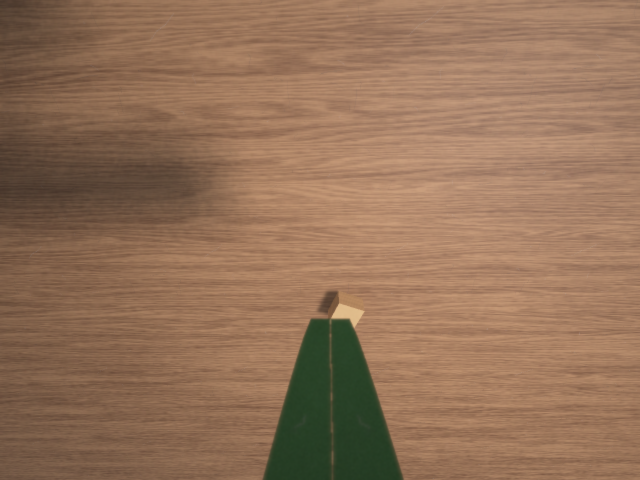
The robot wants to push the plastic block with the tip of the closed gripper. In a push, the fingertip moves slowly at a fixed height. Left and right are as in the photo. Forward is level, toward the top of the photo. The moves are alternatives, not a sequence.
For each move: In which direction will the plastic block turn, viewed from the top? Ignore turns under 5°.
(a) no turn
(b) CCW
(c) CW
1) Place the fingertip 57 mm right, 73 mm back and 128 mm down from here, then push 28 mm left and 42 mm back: c
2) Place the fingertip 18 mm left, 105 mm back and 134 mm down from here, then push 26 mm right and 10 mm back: b
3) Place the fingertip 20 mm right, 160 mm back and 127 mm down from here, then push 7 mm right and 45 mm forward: b
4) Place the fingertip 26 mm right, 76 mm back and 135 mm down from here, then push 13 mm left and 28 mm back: b
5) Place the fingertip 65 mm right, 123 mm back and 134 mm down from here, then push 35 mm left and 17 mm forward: b
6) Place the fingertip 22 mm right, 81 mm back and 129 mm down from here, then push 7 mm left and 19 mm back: b
